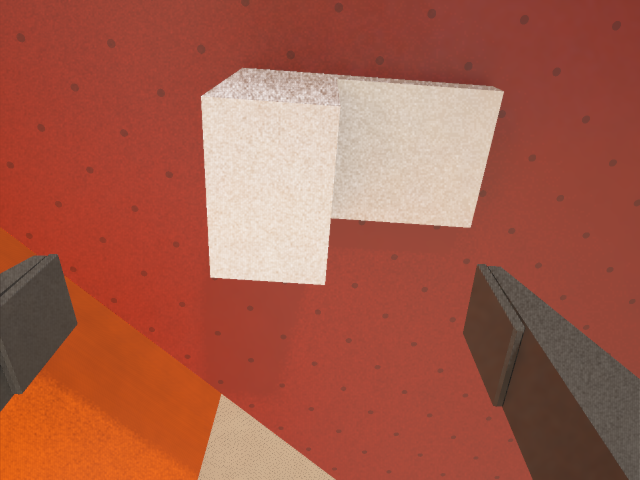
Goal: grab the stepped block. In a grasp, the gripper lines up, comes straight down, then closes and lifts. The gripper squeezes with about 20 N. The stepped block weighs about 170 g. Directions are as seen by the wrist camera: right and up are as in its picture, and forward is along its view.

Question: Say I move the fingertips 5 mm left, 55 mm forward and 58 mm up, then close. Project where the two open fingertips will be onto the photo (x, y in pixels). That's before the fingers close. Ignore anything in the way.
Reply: [152, 83] and [394, 89]

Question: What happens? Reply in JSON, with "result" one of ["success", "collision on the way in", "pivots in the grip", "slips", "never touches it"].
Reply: {"result": "success"}

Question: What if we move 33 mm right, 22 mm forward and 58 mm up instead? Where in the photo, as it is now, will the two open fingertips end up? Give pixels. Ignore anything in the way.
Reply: [259, 37] and [578, 44]

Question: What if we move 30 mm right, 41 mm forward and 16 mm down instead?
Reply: [256, 329] and [527, 336]

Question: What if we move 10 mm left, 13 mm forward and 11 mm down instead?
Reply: [58, 334] and [404, 343]

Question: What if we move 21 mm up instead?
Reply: [69, 179] and [468, 188]
